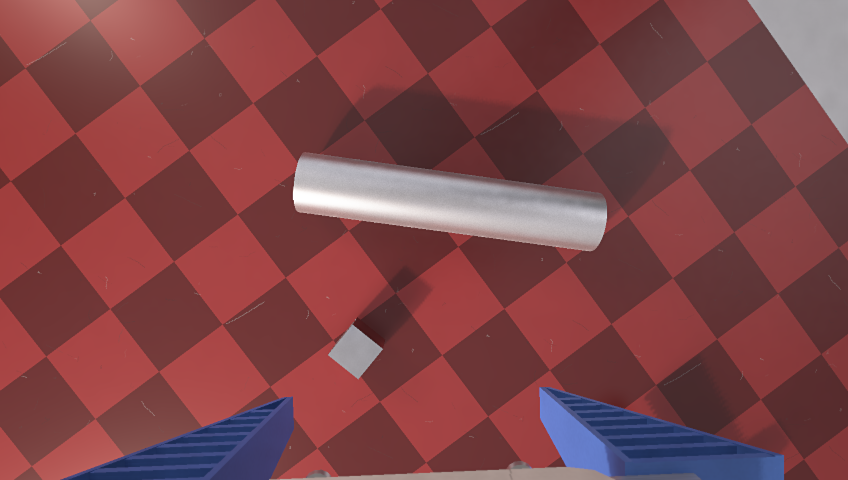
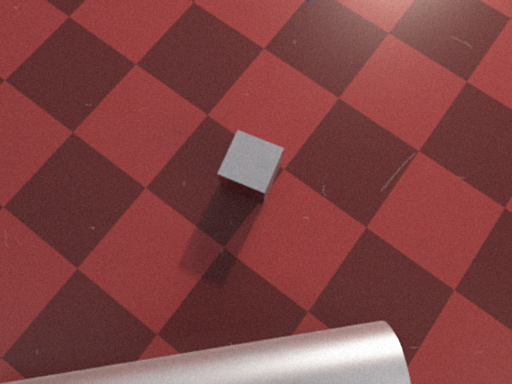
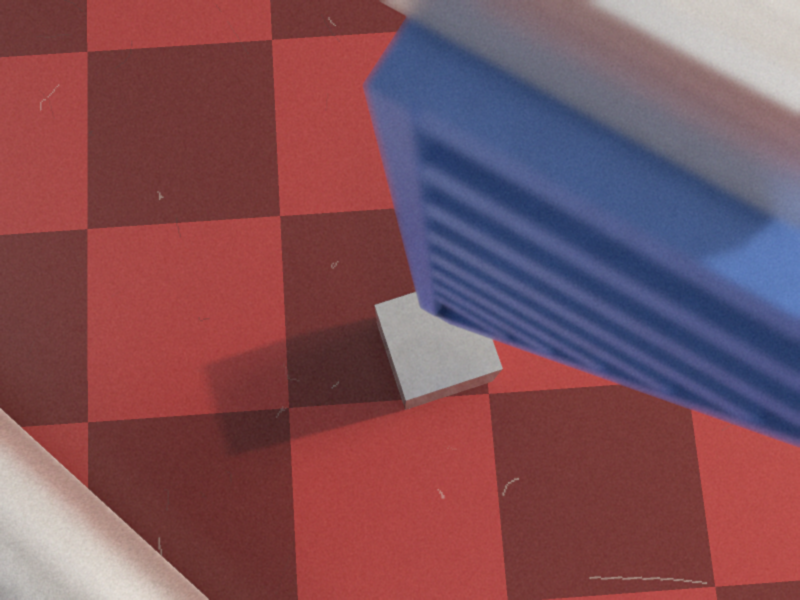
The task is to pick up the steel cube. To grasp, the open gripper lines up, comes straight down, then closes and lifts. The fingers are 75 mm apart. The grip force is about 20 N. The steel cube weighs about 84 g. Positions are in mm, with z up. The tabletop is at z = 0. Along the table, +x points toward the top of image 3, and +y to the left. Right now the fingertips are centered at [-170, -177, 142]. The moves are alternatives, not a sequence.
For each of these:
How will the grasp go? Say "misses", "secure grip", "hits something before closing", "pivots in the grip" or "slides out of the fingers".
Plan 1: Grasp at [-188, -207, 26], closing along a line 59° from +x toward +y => misses
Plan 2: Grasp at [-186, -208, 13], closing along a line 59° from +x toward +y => slides out of the fingers
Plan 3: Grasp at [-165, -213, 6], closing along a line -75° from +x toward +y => secure grip
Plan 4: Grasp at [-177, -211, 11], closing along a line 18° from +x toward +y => secure grip
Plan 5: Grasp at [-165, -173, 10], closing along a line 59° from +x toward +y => hits something before closing
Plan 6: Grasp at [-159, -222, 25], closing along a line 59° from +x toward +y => misses
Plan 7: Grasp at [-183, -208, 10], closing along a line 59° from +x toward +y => slides out of the fingers
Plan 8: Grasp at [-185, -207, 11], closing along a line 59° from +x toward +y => slides out of the fingers
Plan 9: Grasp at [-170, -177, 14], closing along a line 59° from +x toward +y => hits something before closing
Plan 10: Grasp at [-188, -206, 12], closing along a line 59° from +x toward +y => slides out of the fingers
